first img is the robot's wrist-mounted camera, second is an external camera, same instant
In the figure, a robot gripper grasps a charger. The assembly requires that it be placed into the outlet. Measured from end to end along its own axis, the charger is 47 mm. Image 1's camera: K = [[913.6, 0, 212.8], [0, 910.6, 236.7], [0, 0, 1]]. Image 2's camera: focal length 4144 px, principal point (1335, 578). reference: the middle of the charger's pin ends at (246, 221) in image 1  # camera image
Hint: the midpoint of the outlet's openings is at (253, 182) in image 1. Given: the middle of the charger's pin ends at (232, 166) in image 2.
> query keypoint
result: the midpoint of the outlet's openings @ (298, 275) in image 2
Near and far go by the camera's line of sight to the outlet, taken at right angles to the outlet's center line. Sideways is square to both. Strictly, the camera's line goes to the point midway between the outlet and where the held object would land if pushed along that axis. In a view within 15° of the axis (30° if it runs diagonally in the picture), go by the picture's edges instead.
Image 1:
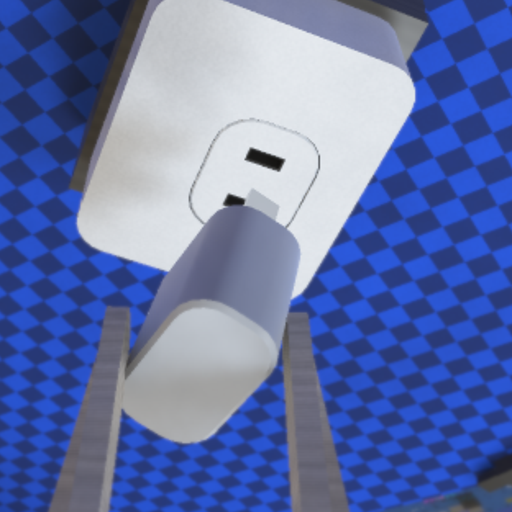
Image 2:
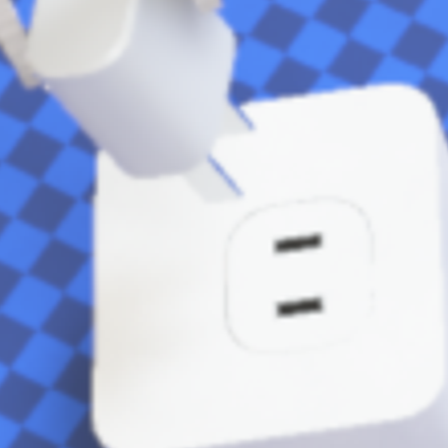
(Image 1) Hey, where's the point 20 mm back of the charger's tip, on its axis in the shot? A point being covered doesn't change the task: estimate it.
(226, 278)
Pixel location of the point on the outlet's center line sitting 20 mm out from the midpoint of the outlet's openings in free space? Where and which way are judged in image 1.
(255, 237)
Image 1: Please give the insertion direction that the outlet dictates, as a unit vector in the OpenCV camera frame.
[0.02, -0.60, 0.80]
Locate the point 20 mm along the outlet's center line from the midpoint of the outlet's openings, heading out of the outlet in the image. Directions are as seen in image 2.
(266, 204)
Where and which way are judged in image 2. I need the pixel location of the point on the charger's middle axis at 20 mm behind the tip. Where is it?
(171, 95)
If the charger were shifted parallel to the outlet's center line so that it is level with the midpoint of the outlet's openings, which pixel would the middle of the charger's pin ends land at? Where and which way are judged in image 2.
(271, 251)
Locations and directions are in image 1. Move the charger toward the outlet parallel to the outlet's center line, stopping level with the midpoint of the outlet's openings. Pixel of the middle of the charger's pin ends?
(244, 156)
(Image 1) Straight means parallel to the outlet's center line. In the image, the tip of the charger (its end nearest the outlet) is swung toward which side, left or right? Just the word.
right
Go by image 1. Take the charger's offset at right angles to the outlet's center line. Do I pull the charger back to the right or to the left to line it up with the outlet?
right
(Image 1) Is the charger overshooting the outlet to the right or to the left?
left
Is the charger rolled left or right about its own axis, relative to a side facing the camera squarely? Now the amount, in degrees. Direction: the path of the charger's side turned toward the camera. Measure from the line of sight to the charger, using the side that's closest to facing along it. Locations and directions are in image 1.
right, 17°
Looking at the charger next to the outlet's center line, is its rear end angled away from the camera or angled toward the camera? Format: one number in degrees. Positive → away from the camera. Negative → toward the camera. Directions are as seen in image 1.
-5
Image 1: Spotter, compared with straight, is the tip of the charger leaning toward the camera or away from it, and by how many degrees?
Away from the camera, 5°
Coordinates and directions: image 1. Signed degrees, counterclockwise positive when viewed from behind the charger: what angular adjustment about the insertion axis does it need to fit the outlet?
+10
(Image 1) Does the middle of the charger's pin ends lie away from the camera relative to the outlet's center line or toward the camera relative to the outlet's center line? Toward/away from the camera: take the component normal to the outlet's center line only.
toward
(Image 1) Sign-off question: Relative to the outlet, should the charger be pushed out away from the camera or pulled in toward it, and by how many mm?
Out away from the camera, 6.8 mm
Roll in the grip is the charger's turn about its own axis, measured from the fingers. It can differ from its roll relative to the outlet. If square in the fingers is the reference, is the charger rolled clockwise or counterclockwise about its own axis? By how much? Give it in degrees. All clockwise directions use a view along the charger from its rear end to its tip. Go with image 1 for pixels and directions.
clockwise, 30°
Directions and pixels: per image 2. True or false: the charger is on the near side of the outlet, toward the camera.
False
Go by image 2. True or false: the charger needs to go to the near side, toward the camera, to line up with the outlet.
True
